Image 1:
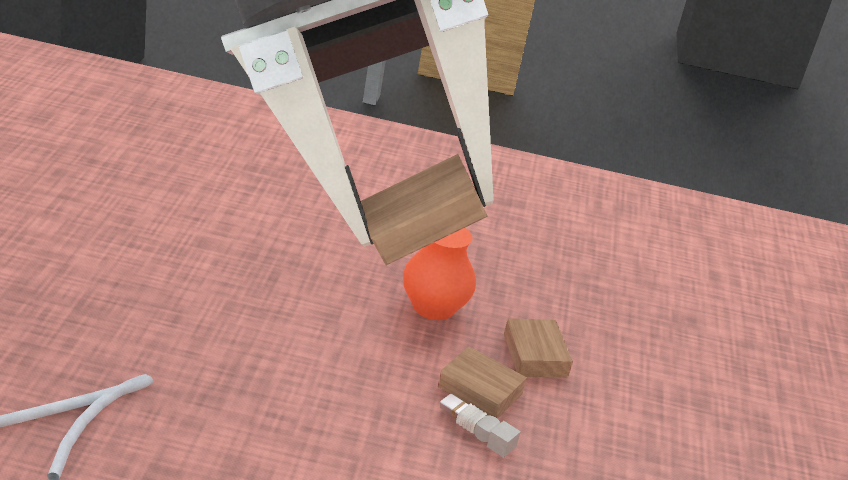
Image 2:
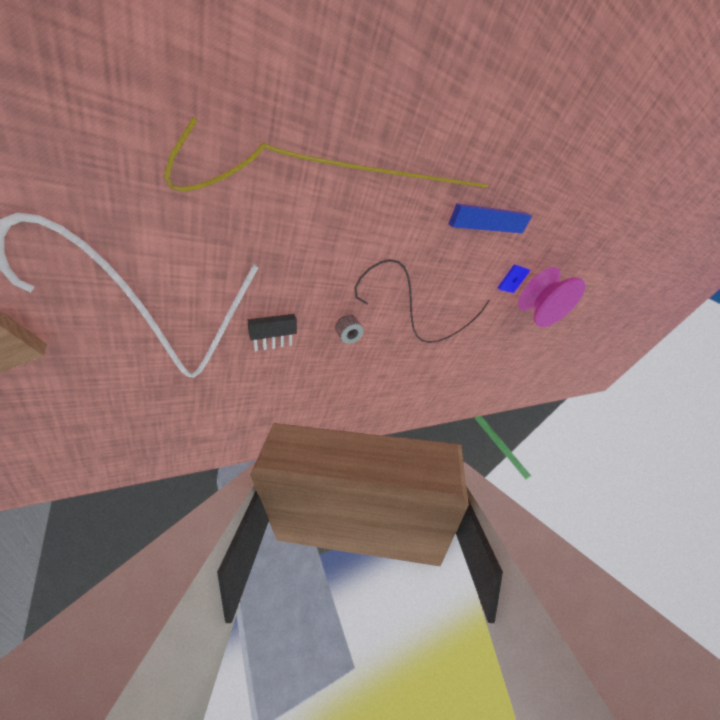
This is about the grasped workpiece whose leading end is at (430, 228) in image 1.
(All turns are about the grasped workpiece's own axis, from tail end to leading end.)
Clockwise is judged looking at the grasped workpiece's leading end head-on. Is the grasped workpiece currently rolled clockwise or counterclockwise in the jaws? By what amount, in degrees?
counterclockwise, 8°
